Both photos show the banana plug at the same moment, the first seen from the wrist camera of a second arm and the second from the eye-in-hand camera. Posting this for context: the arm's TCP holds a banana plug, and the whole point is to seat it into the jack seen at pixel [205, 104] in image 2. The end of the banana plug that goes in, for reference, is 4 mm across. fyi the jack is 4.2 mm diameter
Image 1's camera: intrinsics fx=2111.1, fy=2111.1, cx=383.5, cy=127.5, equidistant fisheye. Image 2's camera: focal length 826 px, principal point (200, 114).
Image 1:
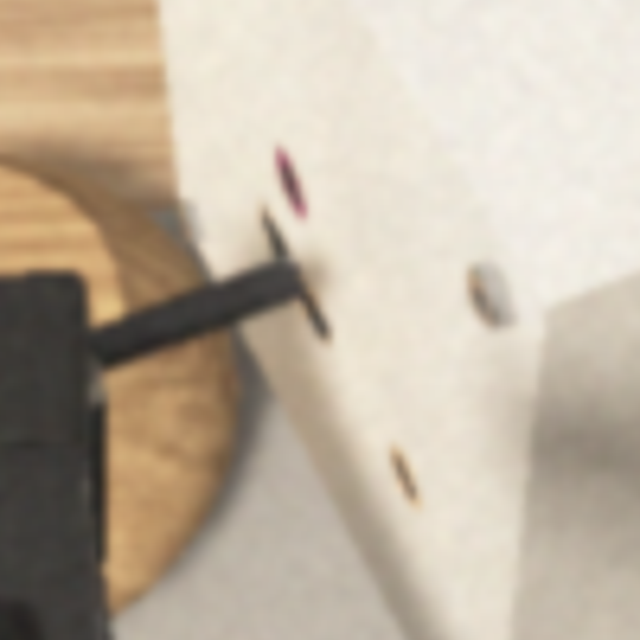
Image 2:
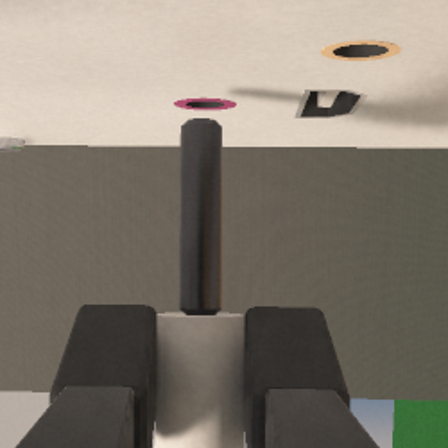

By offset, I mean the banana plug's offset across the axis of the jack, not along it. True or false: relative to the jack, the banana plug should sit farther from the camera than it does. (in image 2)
True

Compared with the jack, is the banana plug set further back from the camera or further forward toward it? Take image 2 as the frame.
Further forward
